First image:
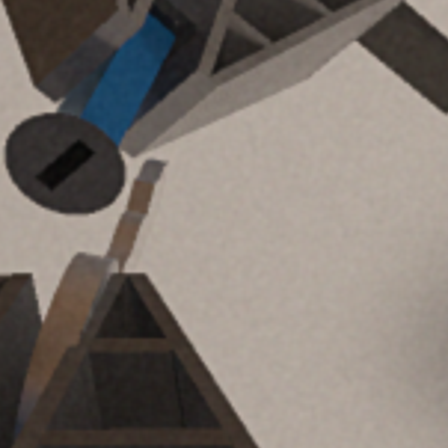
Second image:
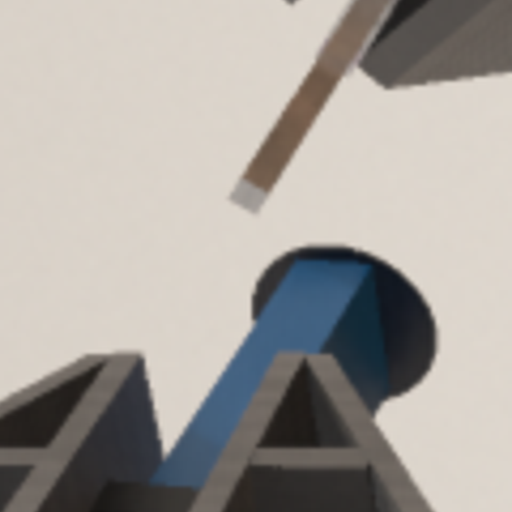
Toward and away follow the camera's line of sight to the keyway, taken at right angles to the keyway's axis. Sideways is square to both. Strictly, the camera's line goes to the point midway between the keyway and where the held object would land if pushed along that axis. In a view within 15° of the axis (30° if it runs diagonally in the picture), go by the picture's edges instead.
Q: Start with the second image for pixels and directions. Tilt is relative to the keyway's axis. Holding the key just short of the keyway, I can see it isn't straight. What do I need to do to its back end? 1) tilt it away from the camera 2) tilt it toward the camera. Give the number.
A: 1
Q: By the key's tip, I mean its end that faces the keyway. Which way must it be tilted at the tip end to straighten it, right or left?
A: left
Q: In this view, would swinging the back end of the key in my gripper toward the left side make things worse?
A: Yes
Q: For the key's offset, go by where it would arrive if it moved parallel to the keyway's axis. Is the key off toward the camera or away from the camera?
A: toward the camera
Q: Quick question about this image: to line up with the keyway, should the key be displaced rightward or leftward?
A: It should be displaced rightward.
